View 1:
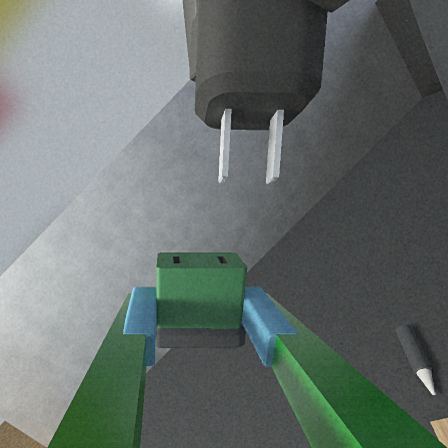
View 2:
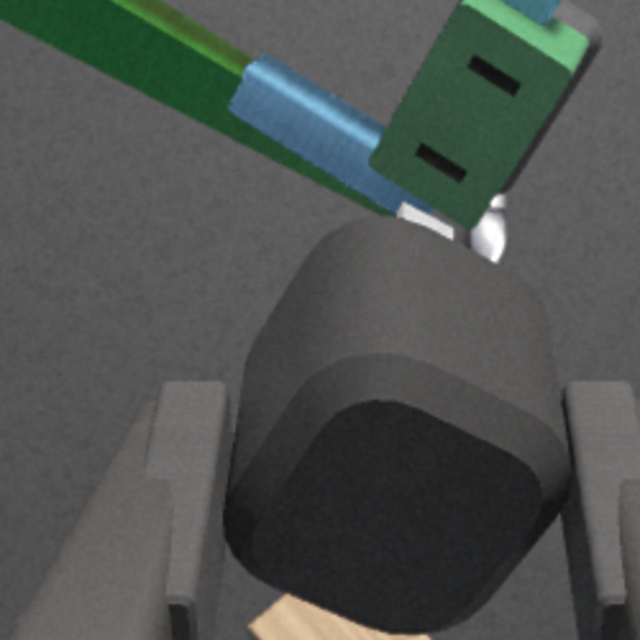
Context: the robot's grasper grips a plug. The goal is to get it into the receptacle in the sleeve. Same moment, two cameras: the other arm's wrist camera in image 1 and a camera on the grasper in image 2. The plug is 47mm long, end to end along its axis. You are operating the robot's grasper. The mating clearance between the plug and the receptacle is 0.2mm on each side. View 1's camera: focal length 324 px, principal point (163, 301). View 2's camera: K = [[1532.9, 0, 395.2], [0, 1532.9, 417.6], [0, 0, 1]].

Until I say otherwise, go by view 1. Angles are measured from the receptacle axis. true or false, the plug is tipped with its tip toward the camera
true
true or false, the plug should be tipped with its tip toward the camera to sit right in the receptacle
false
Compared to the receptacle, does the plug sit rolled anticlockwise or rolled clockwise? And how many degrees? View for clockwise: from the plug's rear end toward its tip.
Clockwise, 2°
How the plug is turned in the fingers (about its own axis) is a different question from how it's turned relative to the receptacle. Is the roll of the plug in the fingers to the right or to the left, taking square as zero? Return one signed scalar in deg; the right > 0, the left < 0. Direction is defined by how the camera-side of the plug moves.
-30
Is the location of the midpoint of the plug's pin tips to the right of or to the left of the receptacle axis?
Right
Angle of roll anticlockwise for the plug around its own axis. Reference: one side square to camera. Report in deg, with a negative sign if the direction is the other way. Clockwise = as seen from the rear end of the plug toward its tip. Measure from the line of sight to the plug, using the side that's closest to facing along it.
12
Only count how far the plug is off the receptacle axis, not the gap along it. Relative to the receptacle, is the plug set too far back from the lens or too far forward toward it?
Too far back from the lens, 4.0 mm.
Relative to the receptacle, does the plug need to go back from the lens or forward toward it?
Forward toward the lens, 4.0 mm.
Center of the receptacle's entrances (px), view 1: (199, 259)
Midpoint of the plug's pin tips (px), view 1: (247, 181)
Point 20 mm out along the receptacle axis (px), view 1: (202, 183)
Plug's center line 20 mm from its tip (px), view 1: (252, 98)
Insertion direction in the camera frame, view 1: [0.00, 0.92, 0.39]
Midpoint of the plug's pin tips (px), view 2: (395, 262)
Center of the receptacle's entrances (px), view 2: (467, 120)
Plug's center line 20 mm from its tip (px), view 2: (395, 359)
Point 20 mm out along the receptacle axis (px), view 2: (433, 166)
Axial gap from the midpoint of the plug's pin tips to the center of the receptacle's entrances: 20.6 mm
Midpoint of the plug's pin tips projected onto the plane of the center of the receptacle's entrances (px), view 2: (432, 207)
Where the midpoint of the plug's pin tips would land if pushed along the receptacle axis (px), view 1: (240, 257)
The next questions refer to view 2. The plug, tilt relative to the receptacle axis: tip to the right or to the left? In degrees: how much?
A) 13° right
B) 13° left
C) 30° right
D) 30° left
B
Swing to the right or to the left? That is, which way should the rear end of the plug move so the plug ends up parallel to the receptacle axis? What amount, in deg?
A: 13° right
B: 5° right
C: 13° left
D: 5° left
C
